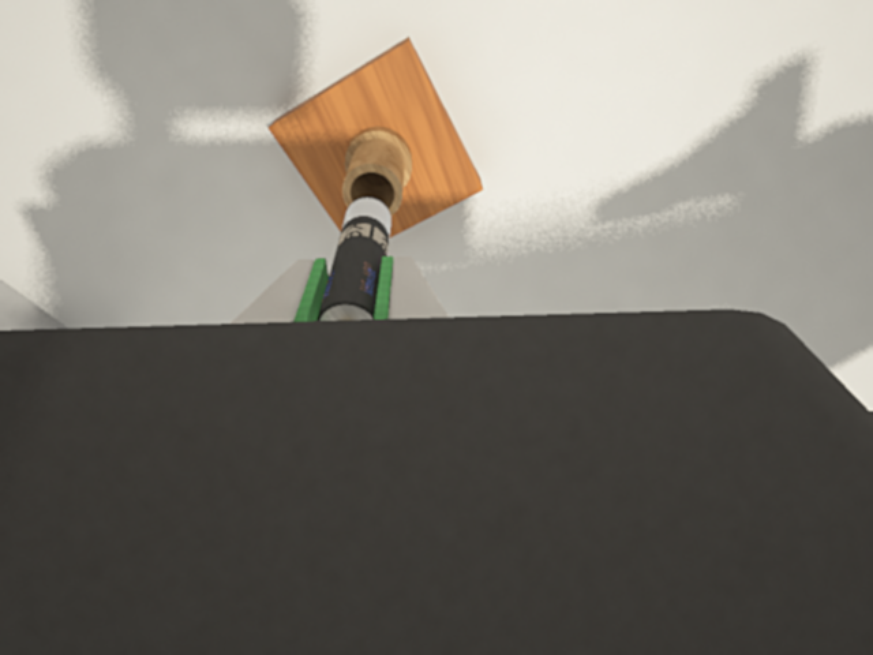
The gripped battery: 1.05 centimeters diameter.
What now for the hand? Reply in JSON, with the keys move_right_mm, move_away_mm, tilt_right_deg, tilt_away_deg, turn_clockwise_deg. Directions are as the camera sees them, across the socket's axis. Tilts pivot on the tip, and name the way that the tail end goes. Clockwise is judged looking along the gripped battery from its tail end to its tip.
{"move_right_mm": -0.3, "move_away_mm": -1.2, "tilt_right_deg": 0, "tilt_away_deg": -1, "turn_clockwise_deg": 0}
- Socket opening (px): (372, 193)
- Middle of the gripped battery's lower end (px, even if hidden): (368, 218)
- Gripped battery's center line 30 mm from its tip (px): (355, 285)
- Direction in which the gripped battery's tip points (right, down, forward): [-0.02, -0.58, 0.81]
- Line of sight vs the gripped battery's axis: 25 degrees
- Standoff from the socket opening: 12.5 mm
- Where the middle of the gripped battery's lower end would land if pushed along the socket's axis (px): (372, 198)
